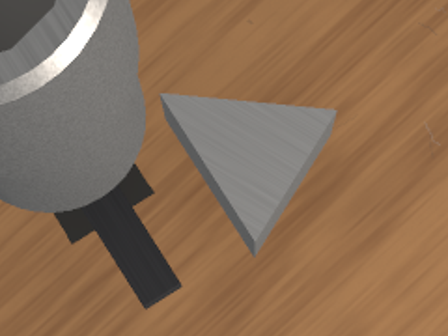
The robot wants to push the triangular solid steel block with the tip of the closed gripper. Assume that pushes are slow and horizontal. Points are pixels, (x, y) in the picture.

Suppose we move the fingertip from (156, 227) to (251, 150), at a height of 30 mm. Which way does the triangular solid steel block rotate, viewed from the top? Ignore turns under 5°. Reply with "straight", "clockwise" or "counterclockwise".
straight

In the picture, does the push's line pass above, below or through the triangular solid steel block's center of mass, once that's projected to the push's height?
Through it

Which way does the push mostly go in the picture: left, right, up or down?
right
